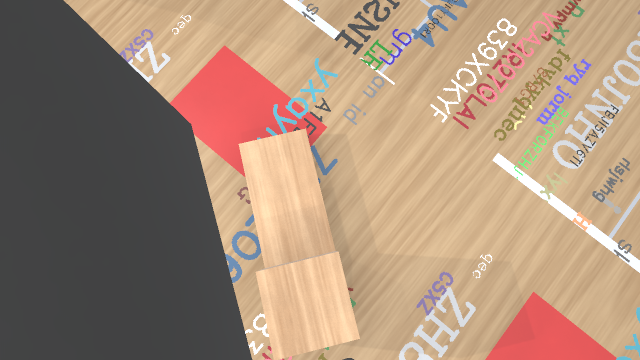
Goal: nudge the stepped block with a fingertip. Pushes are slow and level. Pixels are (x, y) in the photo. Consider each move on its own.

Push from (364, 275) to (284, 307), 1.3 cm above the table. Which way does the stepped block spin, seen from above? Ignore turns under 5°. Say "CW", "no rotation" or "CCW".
CW

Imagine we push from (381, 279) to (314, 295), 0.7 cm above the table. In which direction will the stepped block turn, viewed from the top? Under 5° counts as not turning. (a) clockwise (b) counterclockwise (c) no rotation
a

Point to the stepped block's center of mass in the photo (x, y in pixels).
(300, 263)
